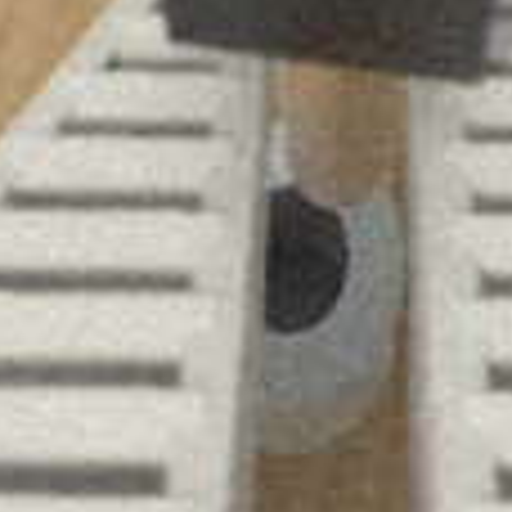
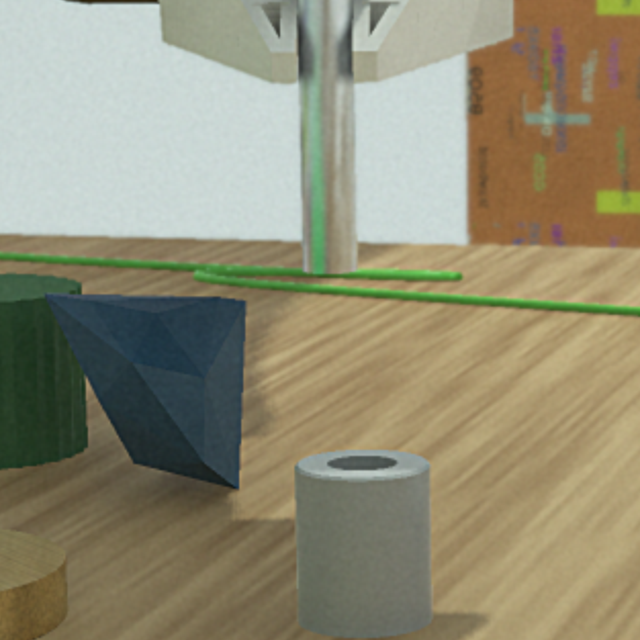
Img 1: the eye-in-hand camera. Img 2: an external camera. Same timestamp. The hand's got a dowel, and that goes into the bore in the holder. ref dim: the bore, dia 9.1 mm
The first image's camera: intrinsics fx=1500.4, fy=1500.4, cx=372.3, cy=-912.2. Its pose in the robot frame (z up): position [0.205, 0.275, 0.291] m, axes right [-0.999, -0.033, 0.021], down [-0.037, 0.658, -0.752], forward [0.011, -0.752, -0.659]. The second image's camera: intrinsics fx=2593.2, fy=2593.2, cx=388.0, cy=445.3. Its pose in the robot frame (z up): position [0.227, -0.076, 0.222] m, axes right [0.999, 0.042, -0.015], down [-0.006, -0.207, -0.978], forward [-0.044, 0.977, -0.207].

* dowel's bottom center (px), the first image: (339, 144)
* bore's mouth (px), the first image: (289, 257)
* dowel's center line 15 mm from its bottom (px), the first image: (340, 64)
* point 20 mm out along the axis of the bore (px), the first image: (284, 185)
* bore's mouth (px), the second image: (362, 463)
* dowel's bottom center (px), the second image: (330, 269)
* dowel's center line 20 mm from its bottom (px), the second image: (327, 109)
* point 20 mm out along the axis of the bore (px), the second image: (359, 308)
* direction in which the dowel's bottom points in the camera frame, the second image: [0.01, 0.97, 0.23]
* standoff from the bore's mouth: 25.1 mm
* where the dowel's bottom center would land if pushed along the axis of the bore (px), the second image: (334, 465)
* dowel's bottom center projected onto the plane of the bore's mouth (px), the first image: (337, 240)
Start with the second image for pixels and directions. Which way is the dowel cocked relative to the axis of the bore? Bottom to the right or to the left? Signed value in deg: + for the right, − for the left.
0
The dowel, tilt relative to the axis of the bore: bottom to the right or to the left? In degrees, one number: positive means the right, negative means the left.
0
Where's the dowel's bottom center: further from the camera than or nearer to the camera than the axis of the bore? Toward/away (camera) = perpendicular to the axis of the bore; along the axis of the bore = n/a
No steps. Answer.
nearer
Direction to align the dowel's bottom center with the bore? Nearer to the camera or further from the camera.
further
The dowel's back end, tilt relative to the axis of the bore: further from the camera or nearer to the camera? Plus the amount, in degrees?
nearer, 1°
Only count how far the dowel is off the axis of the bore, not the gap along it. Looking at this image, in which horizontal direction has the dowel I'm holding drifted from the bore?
To the left.
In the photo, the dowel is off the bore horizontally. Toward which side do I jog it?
The right side
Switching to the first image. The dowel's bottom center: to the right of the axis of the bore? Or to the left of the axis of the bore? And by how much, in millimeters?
right, 3.6 mm
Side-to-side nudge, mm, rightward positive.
-3.6 mm
